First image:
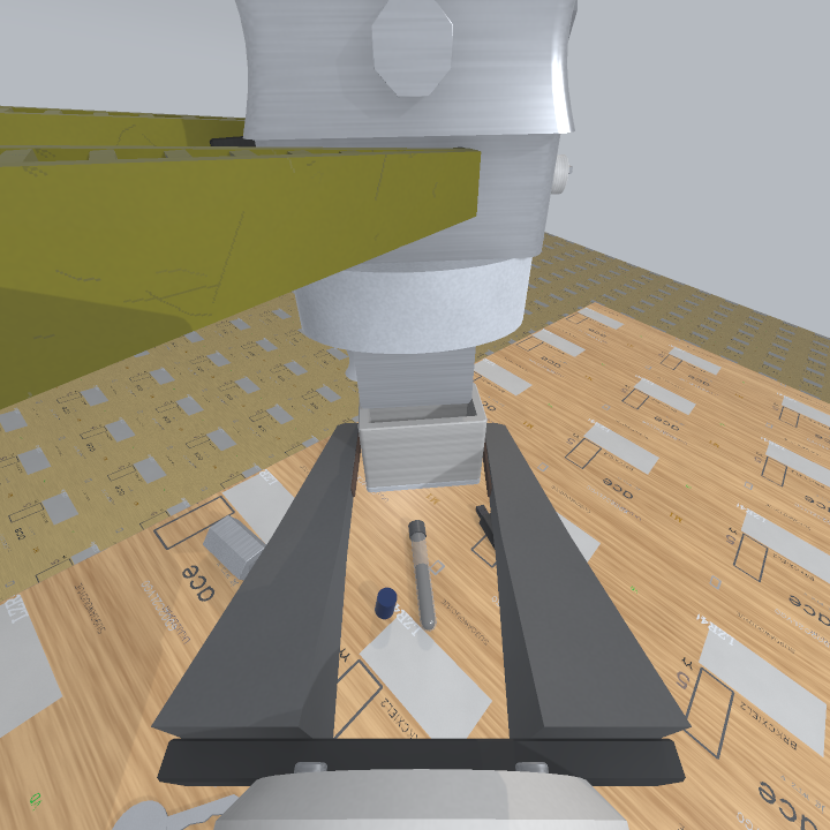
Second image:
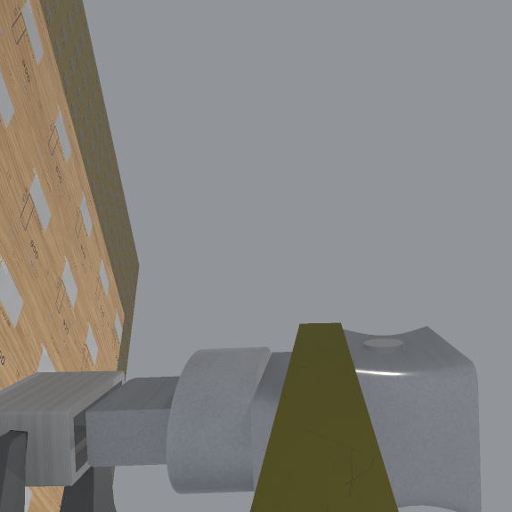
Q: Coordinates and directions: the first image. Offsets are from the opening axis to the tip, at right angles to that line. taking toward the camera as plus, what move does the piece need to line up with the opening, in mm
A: +1.4 mm
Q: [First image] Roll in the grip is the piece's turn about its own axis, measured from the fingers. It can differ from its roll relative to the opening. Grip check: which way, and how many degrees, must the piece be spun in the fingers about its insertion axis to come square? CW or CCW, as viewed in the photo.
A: CCW 26°
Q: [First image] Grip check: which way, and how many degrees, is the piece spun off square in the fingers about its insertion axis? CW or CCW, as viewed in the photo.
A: CW 26°
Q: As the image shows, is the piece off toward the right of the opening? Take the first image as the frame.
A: No
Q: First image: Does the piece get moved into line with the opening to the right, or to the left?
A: right
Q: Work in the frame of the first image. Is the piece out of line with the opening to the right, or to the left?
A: left
